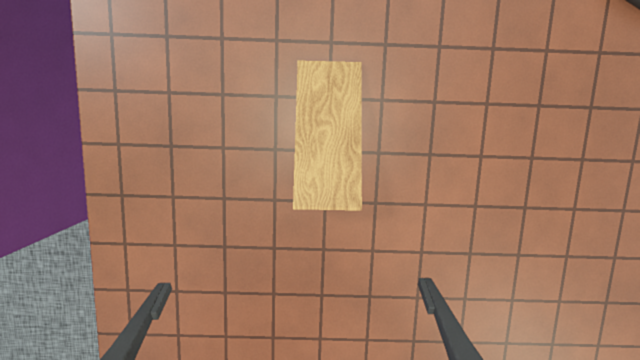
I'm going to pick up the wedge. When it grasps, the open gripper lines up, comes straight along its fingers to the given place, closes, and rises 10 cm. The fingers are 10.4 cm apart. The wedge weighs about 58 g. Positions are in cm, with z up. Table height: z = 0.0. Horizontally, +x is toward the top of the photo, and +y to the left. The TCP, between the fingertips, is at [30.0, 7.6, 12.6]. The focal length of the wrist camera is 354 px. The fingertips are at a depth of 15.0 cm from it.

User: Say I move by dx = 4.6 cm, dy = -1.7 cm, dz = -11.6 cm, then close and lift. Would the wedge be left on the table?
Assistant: No

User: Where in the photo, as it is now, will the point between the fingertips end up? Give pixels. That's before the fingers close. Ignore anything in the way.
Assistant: [327, 149]
